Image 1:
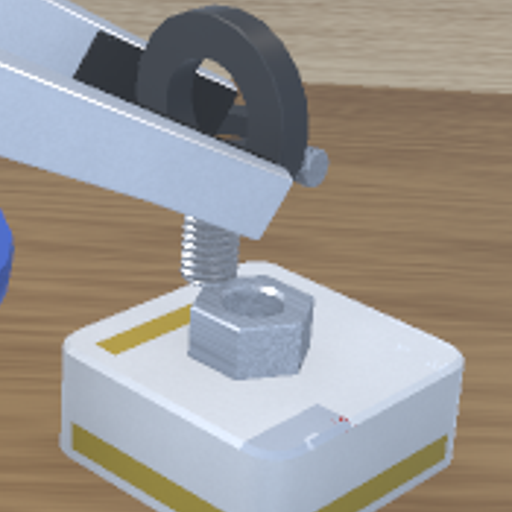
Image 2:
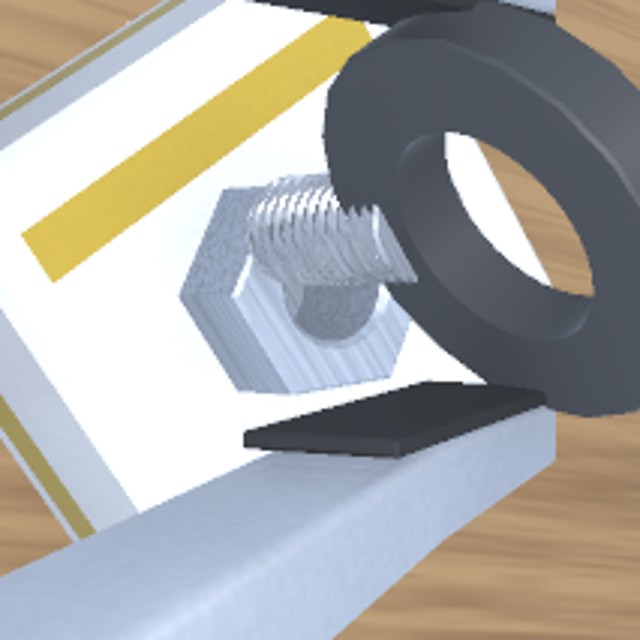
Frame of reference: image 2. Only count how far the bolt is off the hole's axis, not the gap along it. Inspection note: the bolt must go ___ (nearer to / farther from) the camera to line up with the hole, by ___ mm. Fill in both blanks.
Farther from, 6.9 mm
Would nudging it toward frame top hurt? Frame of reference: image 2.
Yes
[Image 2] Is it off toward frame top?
Yes
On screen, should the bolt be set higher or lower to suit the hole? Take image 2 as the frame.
lower
